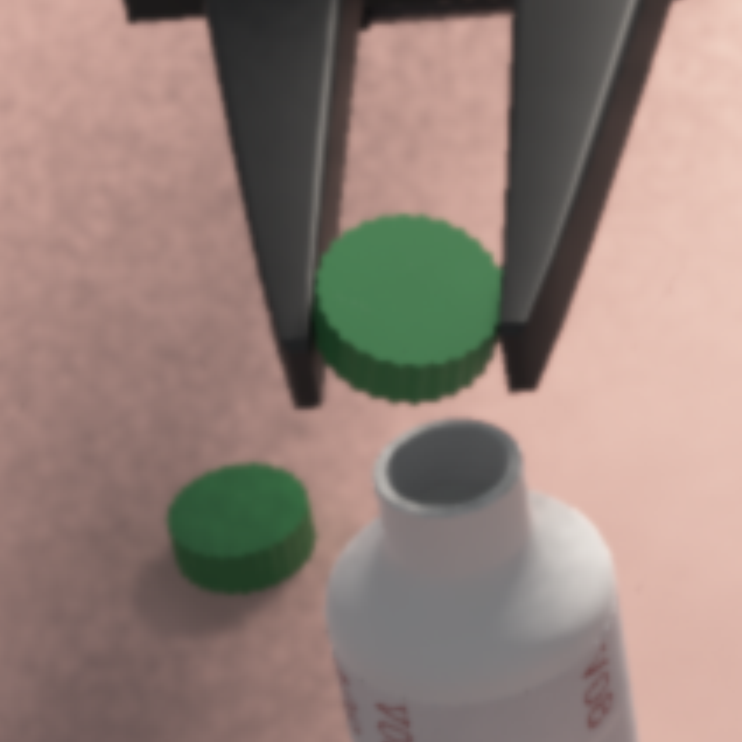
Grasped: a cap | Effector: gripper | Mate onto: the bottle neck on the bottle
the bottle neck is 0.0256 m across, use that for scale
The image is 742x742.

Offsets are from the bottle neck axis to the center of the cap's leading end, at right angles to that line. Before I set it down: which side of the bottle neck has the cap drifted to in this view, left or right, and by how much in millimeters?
Left, 2.8 millimeters

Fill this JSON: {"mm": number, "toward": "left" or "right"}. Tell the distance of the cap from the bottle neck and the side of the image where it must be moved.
{"mm": 2.8, "toward": "right"}

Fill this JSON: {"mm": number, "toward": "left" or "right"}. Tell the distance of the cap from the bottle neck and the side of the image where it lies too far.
{"mm": 2.8, "toward": "left"}

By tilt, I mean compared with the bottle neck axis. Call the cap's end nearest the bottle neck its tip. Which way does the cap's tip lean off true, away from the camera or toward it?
Away

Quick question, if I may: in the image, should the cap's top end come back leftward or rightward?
It should come back 11° leftward.

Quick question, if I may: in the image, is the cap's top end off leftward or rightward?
It is off 11° rightward.

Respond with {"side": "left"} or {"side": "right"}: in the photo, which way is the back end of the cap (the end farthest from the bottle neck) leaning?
{"side": "right"}
